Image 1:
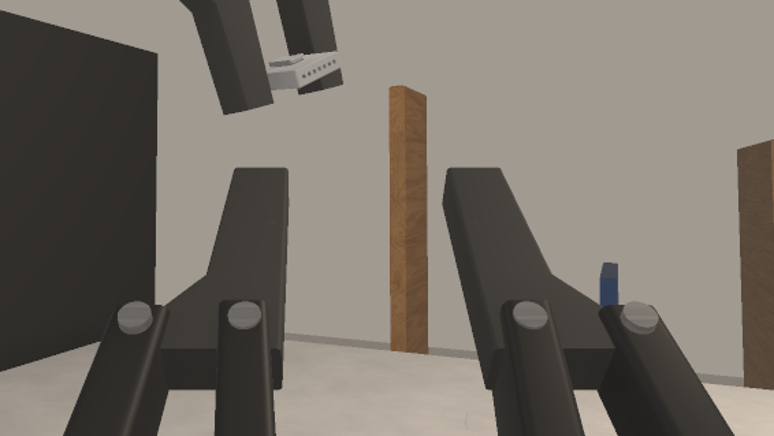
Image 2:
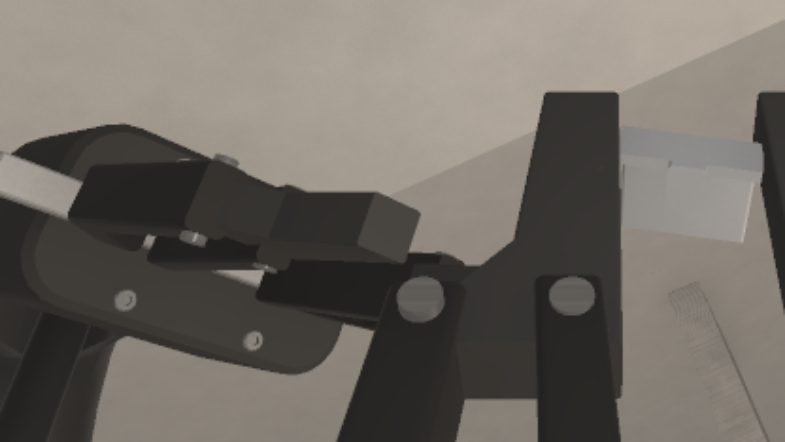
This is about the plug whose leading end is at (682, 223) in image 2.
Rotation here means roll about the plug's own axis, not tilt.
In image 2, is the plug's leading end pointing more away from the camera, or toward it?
Away

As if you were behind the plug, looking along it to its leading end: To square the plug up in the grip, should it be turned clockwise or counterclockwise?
Counterclockwise
